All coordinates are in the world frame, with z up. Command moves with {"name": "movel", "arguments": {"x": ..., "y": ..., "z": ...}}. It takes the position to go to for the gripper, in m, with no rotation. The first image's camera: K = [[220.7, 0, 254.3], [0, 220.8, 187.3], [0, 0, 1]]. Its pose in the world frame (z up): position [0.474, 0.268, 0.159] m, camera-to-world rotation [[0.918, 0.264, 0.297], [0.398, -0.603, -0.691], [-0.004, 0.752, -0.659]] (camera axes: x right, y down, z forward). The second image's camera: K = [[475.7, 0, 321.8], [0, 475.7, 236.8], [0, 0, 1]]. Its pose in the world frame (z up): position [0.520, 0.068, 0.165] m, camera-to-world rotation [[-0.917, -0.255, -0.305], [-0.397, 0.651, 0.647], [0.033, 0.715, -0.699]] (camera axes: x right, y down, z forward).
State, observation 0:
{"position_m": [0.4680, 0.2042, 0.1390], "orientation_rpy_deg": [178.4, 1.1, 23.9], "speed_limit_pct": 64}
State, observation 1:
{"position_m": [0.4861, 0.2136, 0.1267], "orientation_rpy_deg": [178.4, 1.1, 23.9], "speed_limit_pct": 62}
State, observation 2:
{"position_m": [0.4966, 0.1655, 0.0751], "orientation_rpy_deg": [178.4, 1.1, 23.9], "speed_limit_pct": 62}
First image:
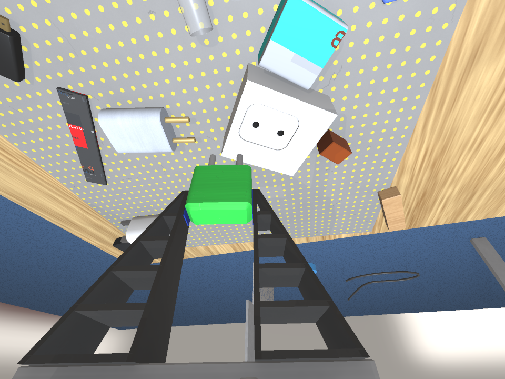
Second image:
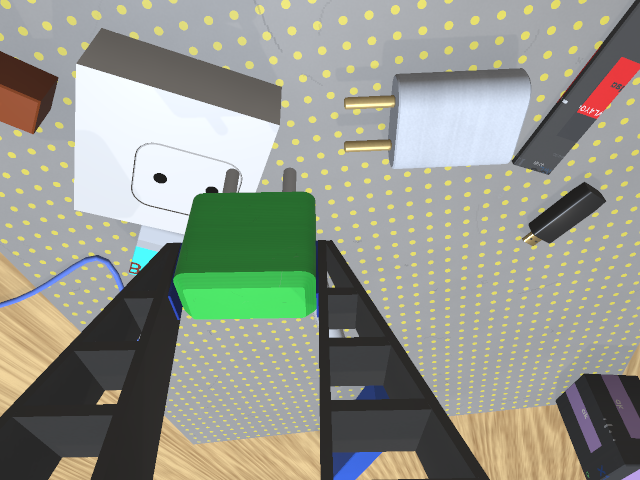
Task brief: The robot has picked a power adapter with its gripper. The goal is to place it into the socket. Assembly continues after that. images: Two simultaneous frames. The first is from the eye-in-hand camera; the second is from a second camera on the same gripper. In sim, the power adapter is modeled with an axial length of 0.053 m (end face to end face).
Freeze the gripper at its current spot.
{"name": "movel", "arguments": {"x": 0.4966, "y": 0.1655, "z": 0.0751}}

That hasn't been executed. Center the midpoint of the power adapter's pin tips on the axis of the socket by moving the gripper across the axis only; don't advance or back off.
{"name": "movel", "arguments": {"x": 0.5182, "y": 0.1906, "z": 0.0751}}

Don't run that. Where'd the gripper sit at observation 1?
[0.4861, 0.2136, 0.1267]
